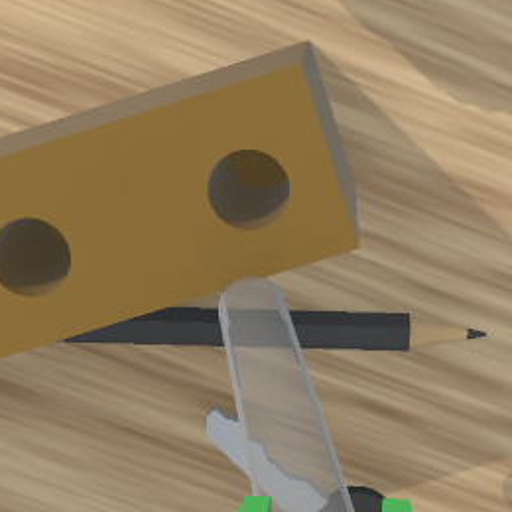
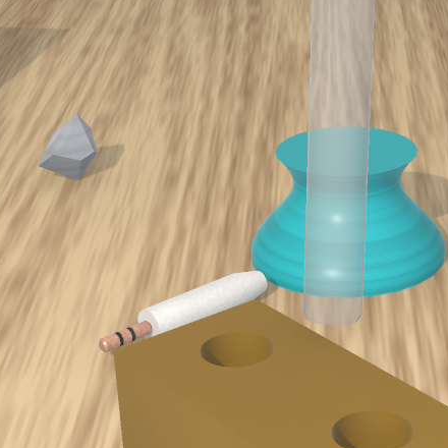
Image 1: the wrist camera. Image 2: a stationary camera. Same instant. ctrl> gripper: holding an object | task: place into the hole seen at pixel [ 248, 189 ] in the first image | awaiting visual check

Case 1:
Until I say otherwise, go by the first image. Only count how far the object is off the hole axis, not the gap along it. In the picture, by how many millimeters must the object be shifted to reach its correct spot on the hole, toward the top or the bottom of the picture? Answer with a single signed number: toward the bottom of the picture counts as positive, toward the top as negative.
-17.0 mm
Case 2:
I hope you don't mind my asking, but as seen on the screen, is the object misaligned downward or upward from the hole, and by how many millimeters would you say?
Downward, 17.0 mm
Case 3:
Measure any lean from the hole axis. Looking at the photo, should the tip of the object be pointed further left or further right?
It should be pointed further right.
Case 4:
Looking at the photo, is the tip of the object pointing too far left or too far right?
It's pointing too far left.
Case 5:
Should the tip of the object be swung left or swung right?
It should be swung right.
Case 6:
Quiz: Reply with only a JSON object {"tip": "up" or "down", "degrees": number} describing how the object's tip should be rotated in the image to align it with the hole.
{"tip": "down", "degrees": 7}
